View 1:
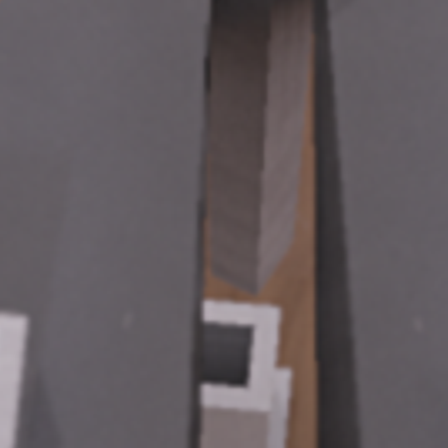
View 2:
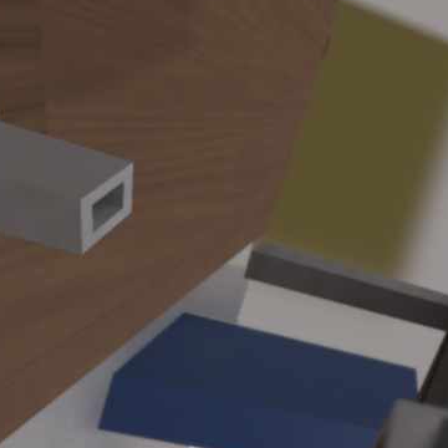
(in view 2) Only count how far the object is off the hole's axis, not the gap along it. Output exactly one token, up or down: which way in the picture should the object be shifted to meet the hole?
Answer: up
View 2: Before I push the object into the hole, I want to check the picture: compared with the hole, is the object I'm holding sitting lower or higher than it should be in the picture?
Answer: lower
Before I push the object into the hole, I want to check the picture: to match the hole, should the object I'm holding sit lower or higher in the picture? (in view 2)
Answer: higher
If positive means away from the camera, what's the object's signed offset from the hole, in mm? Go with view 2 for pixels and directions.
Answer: +2 mm
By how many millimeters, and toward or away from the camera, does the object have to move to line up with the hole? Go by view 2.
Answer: 2 mm toward the camera.
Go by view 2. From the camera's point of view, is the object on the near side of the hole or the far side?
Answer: The far side.
